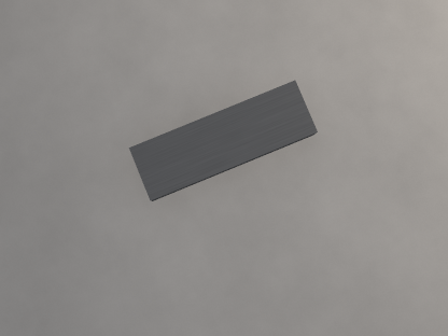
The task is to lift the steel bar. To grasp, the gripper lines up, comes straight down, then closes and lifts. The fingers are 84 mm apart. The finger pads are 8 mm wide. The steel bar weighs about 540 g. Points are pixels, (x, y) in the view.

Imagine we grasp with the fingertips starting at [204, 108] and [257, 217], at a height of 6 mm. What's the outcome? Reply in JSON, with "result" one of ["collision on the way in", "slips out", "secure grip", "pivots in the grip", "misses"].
{"result": "secure grip"}
